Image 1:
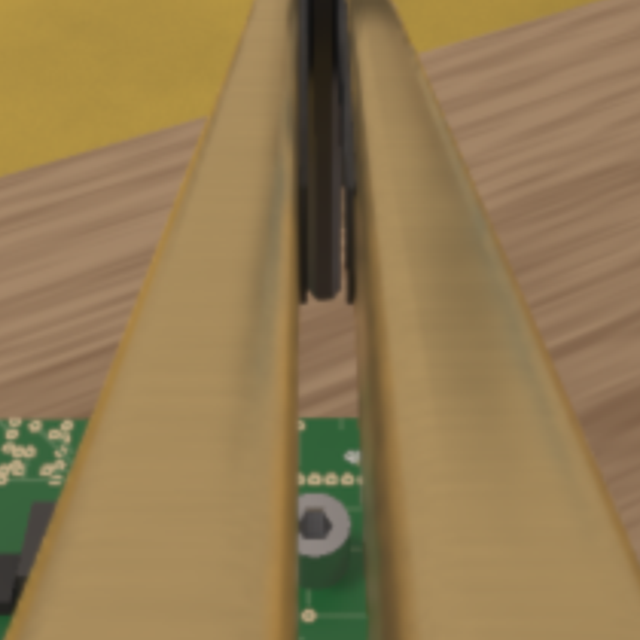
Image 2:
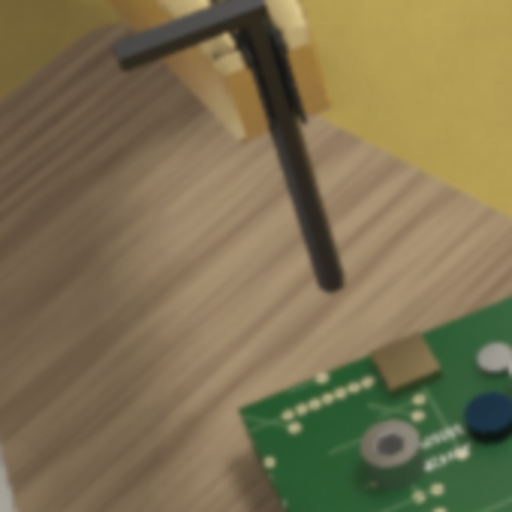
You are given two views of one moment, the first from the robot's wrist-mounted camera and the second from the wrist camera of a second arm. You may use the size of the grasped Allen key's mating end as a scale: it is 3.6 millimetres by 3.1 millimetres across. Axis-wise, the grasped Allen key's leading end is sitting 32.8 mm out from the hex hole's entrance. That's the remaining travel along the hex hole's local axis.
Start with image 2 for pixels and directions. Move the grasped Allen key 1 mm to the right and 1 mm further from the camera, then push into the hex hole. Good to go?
Yes. It's already straight, so go ahead.
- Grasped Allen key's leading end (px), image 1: [324, 291]
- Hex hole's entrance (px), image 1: [314, 523]
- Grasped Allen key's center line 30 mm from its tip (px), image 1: [322, 54]
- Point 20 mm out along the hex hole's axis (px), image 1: [313, 389]
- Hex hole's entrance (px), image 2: [389, 443]
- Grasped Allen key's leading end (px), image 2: [332, 284]
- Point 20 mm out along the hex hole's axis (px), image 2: [360, 345]
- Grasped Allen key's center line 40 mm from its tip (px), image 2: [254, 29]
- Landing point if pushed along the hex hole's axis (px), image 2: [383, 450]
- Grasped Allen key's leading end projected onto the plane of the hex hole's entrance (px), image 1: [325, 517]

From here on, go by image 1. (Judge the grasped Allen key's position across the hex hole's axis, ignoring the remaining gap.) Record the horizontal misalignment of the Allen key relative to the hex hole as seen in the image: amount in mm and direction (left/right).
1 mm right

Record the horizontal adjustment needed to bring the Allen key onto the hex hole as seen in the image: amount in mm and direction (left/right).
1 mm left

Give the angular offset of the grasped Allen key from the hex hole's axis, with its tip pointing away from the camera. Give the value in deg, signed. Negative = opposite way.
0.0
